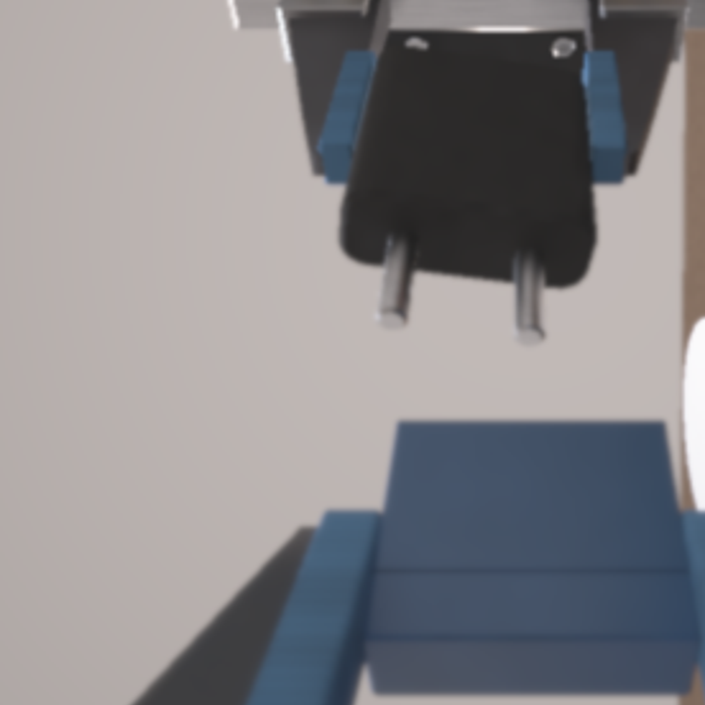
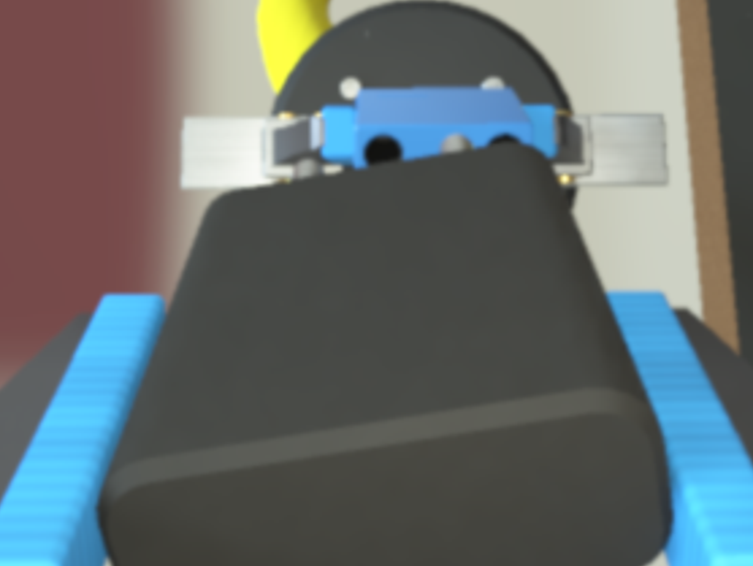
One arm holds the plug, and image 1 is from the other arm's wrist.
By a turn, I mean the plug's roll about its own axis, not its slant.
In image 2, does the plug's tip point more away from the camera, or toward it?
away
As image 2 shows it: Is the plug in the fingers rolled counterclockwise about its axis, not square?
yes
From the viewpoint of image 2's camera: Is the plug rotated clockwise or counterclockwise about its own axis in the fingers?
counterclockwise
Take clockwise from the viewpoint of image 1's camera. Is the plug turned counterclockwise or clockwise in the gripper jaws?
clockwise
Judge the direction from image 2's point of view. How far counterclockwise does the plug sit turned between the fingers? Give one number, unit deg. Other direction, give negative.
+10
